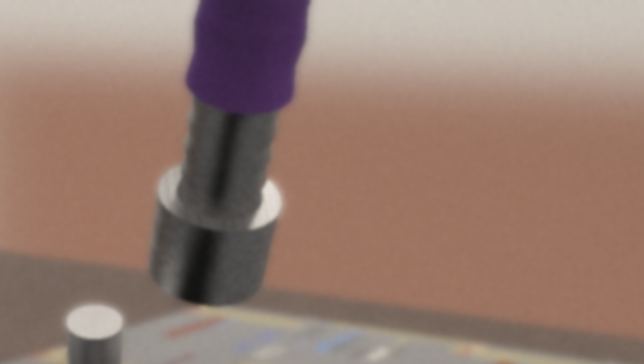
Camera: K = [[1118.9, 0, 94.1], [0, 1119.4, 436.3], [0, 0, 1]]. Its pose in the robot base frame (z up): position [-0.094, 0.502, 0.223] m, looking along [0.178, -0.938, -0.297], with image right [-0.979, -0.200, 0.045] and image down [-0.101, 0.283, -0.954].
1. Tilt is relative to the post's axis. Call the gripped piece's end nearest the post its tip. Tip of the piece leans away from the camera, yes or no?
Yes
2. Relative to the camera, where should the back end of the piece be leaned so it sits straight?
Away from the camera
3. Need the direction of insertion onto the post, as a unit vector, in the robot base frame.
[0.05, -0.42, -0.91]
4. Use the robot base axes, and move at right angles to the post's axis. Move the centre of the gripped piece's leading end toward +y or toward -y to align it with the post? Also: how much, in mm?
6.3 mm +y
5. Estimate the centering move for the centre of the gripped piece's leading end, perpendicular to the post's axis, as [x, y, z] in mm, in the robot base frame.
[9.0, 6.3, -2.5]
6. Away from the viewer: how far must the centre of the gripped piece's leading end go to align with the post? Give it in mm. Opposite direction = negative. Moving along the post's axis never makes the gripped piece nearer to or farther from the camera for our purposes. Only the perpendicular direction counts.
-5.5
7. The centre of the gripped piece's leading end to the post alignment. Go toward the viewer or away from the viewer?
toward
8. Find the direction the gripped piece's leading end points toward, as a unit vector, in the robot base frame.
[0.13, -0.46, -0.88]
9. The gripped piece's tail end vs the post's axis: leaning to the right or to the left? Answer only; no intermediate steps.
right
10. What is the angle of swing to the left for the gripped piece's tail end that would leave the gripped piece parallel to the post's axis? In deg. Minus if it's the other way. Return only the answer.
5
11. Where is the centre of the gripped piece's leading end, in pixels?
[205, 271]
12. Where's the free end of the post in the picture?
[94, 321]
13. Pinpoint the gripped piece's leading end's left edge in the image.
[147, 266]
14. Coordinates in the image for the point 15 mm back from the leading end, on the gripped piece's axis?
[232, 125]
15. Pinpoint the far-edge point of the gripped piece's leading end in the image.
[205, 237]
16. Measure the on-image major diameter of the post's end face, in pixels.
57
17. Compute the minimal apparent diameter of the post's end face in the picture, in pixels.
34
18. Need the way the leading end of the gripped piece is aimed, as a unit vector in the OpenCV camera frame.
[-0.08, 0.69, 0.72]
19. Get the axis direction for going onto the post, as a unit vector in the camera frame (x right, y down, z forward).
[0.00, 0.74, 0.67]
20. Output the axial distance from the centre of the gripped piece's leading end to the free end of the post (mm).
2.0
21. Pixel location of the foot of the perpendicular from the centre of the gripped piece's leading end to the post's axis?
[94, 303]
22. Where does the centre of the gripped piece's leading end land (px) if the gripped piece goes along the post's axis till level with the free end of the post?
[204, 289]
